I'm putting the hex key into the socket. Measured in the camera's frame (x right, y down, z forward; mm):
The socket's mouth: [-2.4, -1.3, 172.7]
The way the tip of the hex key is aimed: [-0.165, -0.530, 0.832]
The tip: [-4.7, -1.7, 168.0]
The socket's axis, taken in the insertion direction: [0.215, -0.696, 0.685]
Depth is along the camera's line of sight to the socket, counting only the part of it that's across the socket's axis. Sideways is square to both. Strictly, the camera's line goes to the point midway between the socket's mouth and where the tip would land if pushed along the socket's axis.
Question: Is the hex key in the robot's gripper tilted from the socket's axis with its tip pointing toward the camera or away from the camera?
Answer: away

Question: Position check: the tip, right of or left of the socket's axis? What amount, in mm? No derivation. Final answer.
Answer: 2.4 mm left

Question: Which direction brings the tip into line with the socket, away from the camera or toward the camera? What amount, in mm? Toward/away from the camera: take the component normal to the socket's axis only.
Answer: 3.3 mm away

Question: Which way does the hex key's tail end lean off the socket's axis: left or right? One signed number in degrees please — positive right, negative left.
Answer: +18
